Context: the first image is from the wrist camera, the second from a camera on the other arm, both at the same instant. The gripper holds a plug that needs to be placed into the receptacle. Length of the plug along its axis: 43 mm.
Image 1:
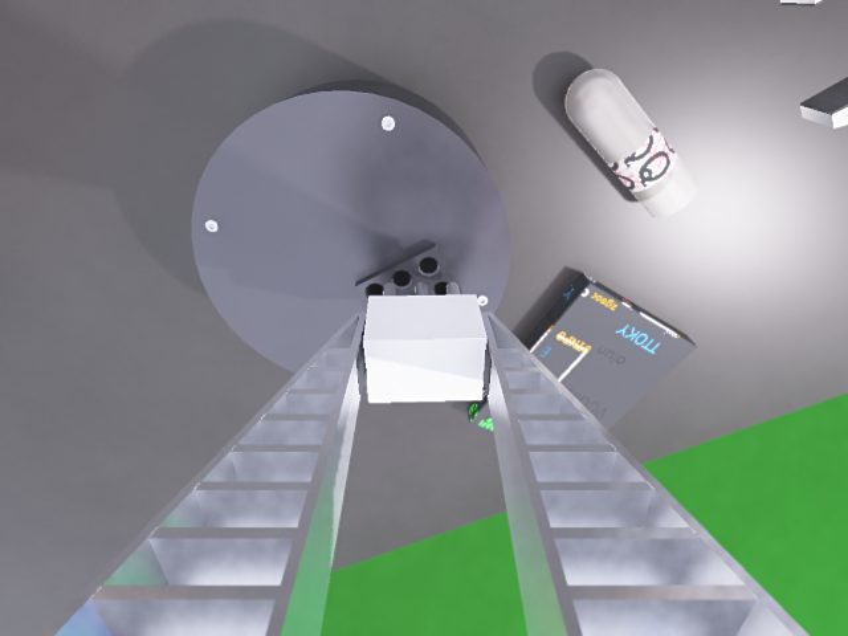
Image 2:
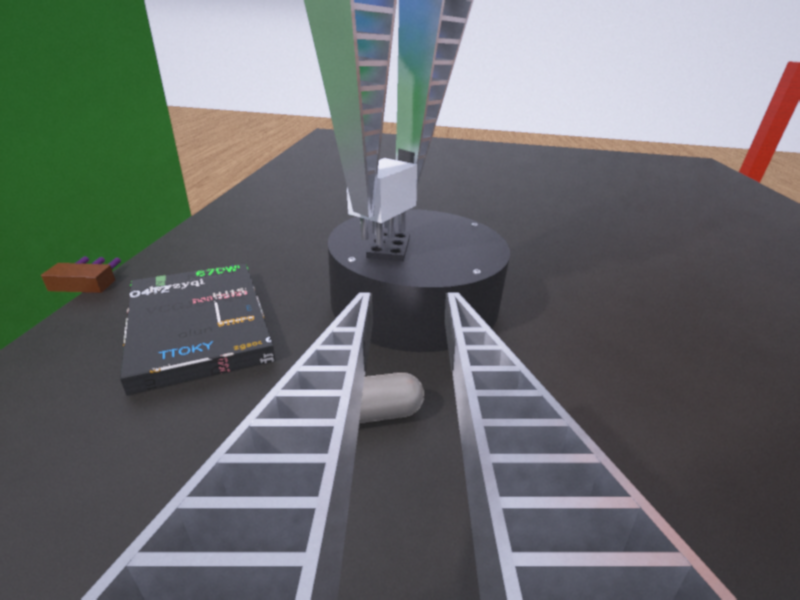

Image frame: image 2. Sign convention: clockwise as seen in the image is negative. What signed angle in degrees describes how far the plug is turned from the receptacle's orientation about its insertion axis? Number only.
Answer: -27.9
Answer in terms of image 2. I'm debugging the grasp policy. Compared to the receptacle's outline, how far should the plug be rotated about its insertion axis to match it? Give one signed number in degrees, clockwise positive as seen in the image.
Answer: -27.9°
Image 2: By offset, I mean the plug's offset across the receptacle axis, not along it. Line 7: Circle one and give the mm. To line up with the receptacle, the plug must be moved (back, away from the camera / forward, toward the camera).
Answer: Back, away from the camera, 3.3 mm
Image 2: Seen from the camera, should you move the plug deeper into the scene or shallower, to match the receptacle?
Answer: Deeper
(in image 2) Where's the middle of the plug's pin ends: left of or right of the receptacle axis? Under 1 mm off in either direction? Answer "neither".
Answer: Left
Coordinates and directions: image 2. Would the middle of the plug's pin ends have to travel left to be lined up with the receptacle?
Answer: No
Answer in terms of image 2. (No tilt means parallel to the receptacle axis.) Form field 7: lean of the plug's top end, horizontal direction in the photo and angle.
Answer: Left, 2.2°
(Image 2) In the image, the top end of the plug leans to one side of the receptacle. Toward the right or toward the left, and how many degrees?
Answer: Toward the left, 2.2°
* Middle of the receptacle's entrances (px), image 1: (409, 291)
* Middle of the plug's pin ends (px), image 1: (421, 301)
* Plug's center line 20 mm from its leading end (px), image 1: (422, 330)
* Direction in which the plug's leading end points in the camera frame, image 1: [-0.04, -0.55, 0.84]
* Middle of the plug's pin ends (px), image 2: (383, 234)
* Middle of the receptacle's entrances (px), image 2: (389, 241)
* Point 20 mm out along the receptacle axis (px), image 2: (389, 212)
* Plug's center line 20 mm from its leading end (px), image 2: (383, 205)
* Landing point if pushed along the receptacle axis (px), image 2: (383, 243)
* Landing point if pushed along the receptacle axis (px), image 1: (420, 293)
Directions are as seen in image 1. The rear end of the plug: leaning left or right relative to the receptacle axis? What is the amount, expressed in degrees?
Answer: 1.1° right
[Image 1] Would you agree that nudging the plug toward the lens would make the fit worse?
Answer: No
